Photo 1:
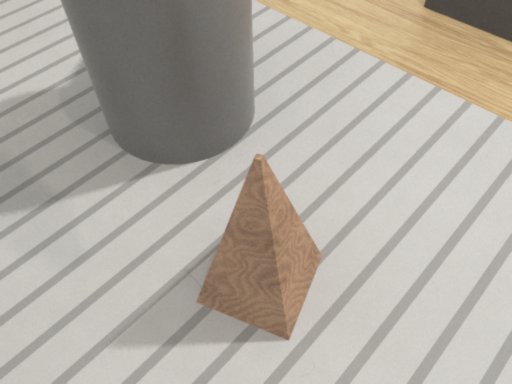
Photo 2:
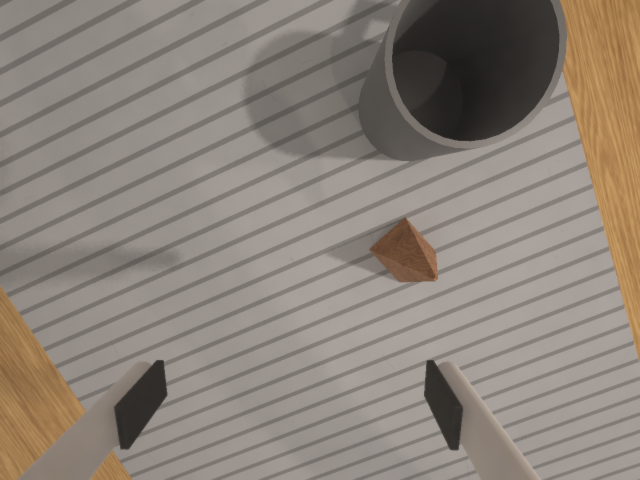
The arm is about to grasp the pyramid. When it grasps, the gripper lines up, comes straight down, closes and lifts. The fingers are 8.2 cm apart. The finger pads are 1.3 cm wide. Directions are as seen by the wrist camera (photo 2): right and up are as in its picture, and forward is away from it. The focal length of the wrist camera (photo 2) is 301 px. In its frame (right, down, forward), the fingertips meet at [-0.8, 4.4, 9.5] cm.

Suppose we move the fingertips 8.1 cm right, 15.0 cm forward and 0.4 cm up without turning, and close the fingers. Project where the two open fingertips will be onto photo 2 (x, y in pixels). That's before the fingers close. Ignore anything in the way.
[359, 288] and [460, 288]

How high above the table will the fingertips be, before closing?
2.7 cm

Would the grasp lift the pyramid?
No.

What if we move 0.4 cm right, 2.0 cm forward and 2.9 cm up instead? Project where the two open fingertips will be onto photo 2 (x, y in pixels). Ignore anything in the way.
[204, 277] and [416, 277]

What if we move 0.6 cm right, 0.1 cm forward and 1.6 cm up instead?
[187, 326] and [443, 326]

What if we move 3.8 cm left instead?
[48, 377] and [306, 377]

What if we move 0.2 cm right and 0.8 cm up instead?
[172, 351] and [430, 351]

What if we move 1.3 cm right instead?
[207, 377] and [465, 377]

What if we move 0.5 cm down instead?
[166, 393] and [424, 393]

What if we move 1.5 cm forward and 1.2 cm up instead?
[187, 324] and [410, 325]

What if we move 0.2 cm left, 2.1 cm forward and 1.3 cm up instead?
[188, 319] and [399, 319]
